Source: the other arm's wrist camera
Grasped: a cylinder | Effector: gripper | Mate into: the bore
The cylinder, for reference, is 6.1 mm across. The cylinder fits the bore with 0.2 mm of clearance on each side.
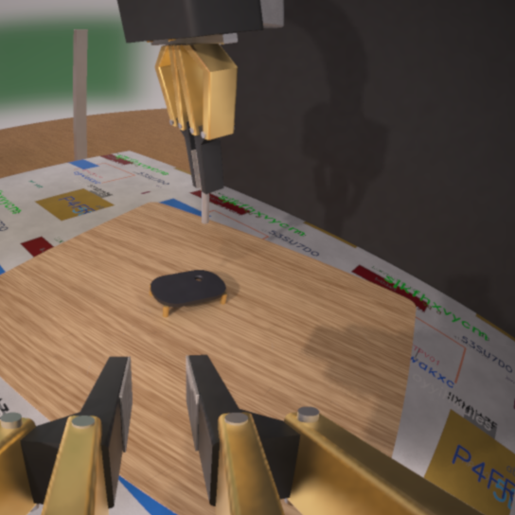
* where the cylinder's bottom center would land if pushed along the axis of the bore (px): (197, 278)
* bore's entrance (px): (198, 278)
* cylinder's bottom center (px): (205, 221)
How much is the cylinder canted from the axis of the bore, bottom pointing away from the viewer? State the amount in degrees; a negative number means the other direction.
5
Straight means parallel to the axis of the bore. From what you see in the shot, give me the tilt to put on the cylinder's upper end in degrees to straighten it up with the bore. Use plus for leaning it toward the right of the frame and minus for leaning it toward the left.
6°
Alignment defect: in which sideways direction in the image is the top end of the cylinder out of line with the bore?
Left
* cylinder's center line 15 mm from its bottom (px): (205, 205)
